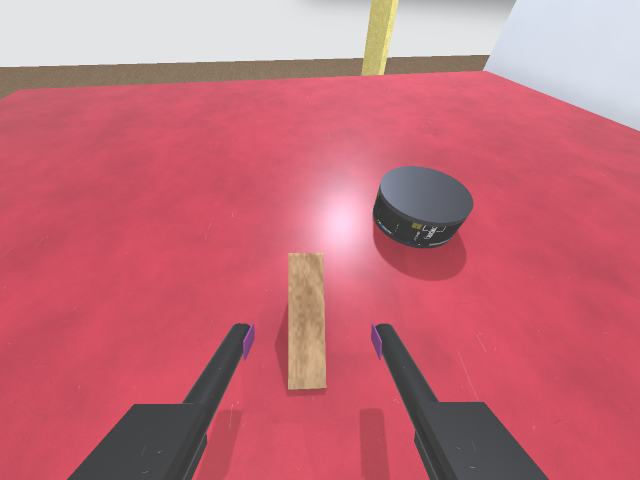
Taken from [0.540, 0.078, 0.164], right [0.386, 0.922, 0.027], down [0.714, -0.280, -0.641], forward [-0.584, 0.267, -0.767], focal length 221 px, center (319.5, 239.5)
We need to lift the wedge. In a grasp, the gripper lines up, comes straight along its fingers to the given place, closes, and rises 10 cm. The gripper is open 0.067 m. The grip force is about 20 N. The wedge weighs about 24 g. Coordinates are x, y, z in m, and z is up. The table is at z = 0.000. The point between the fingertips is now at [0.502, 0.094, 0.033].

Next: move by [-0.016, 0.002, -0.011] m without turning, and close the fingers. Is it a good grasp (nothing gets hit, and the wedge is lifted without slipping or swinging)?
Yes
